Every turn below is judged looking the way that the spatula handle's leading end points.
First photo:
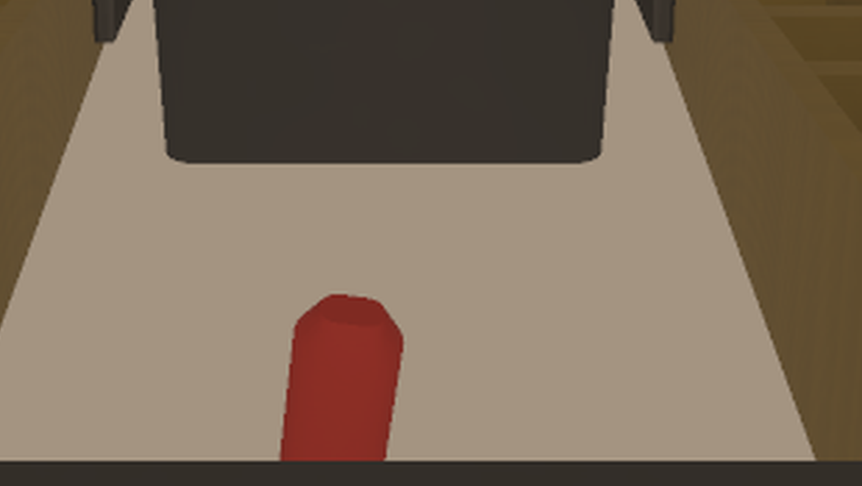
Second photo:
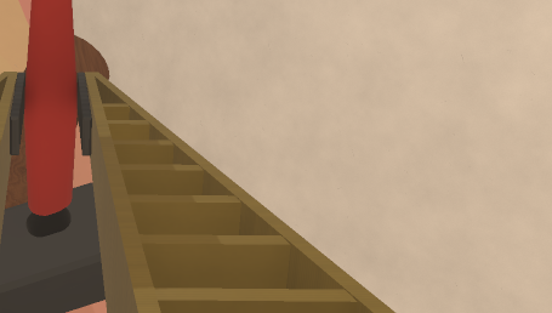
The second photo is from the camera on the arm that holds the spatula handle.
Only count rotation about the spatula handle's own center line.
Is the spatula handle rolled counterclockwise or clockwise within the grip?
Counterclockwise
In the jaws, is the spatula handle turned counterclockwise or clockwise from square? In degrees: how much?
21° counterclockwise
